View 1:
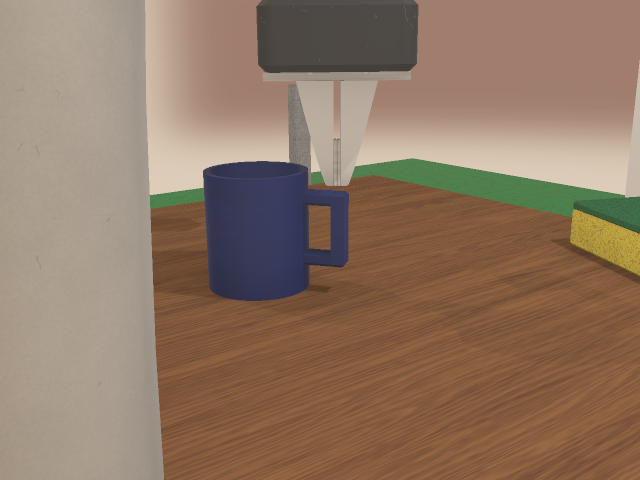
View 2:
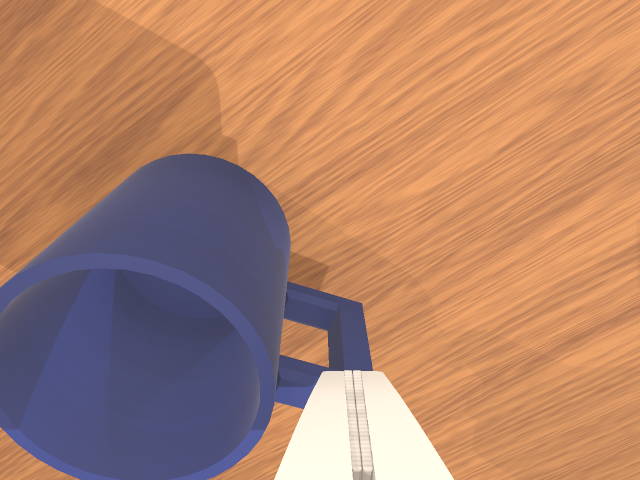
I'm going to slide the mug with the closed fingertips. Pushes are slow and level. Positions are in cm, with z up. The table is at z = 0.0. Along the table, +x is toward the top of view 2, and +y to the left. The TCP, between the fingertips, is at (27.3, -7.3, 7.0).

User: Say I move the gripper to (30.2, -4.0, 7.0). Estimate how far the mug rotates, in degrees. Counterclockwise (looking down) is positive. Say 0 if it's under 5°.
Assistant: 35

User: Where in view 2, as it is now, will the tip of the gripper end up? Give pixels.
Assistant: (213, 280)

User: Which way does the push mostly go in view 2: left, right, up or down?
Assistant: left

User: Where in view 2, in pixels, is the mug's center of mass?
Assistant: (195, 294)
